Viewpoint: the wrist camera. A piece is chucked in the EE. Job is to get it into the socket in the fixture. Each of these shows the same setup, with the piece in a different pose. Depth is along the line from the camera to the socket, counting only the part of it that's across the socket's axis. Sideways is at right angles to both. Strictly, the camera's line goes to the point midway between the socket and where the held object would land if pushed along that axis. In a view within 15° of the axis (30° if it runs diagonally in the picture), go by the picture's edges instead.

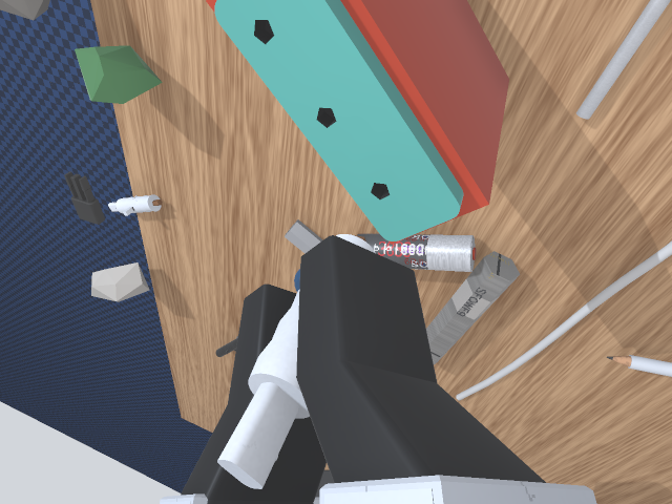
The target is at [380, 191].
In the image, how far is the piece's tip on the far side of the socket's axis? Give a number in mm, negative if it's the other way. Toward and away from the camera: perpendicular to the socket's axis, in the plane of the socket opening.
0.9
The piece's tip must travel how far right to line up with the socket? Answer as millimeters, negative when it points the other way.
-1.3
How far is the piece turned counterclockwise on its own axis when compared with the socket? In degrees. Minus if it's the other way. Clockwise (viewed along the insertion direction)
-1
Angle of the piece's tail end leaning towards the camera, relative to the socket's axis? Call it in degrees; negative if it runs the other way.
0
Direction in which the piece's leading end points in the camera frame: [0.36, -0.62, 0.70]
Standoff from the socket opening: 21.6 mm

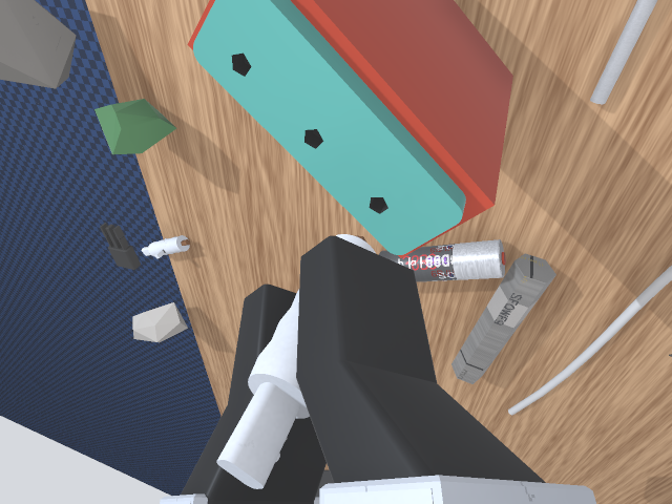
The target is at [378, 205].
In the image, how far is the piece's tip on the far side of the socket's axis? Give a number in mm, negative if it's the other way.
0.0
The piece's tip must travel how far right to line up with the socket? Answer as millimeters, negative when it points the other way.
0.0
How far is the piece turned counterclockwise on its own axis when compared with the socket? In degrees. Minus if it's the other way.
0
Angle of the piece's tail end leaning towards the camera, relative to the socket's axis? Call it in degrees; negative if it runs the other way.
0
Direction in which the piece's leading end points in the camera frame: [0.36, -0.62, 0.70]
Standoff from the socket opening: 16.6 mm

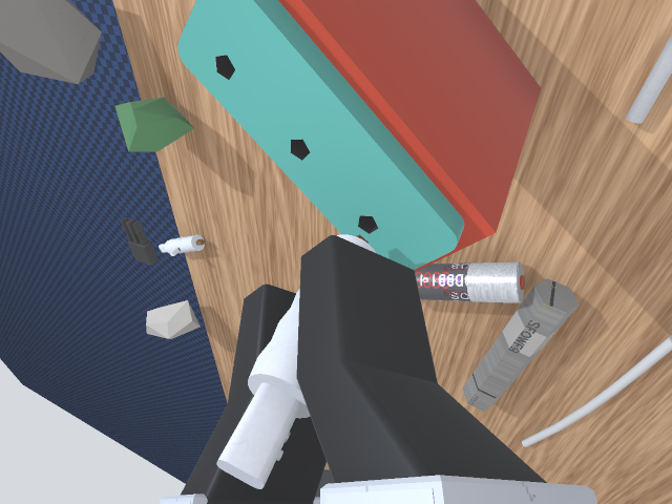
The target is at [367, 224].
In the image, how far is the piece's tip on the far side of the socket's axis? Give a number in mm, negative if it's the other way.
1.4
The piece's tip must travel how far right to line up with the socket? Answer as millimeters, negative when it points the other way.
-0.9
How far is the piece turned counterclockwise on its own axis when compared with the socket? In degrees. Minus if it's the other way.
22
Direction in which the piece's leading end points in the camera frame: [0.36, -0.62, 0.70]
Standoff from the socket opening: 5.4 mm

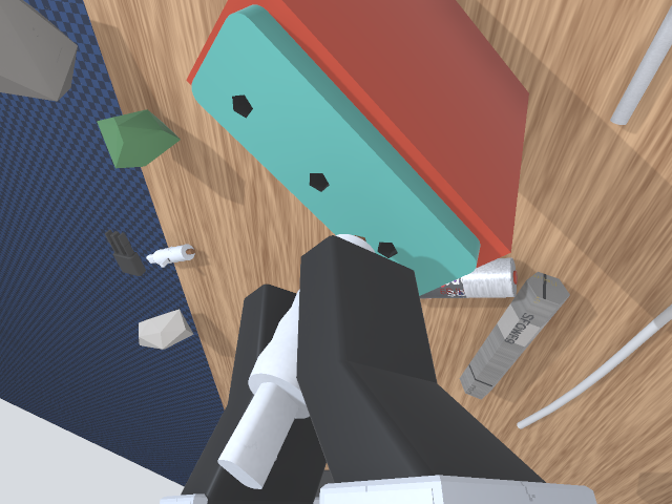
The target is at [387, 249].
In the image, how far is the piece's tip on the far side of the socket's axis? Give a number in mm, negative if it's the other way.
-3.5
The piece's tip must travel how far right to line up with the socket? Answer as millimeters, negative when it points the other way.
6.9
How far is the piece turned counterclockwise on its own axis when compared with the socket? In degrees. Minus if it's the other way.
-12
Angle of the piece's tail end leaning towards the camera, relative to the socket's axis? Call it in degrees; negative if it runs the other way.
1
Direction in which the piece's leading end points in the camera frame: [0.36, -0.62, 0.70]
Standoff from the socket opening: 5.7 mm

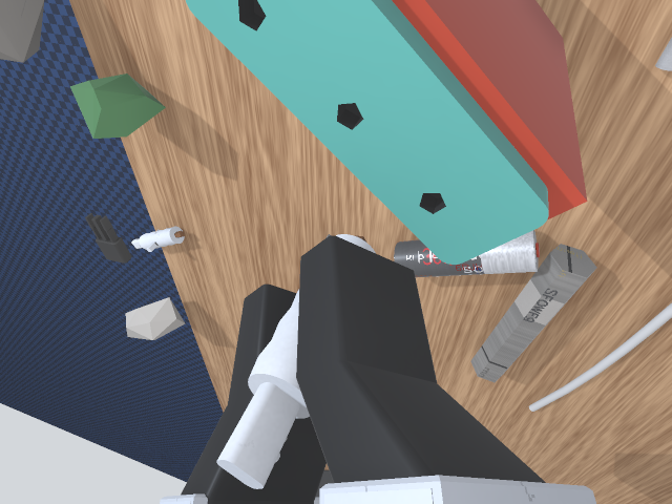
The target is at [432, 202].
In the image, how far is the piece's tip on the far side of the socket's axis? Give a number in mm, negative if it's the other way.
17.4
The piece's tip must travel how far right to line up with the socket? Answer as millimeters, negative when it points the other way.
11.7
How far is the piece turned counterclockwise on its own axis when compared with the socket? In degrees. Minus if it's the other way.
1
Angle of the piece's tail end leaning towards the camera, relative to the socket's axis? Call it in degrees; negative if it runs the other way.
2
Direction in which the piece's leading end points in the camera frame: [0.36, -0.62, 0.70]
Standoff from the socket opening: 0.3 mm

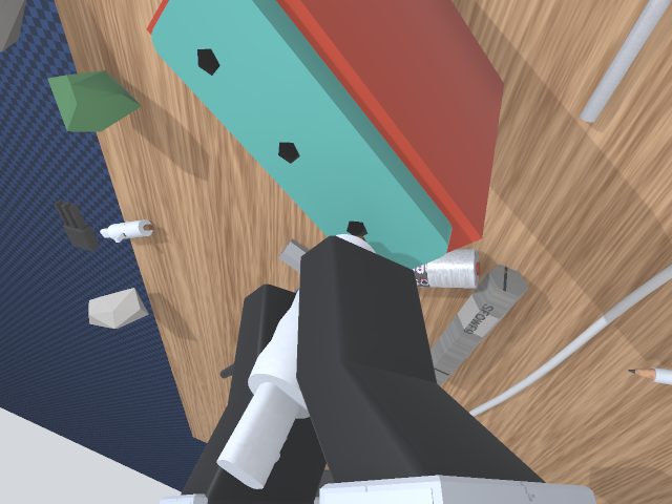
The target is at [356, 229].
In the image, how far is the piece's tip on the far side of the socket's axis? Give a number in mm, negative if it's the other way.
1.0
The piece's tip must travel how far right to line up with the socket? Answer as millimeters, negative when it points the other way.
-1.9
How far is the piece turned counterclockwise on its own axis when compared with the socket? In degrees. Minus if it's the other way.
6
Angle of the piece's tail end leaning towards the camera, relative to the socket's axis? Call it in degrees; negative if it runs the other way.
1
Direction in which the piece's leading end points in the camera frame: [0.36, -0.62, 0.70]
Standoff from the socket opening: 2.7 mm
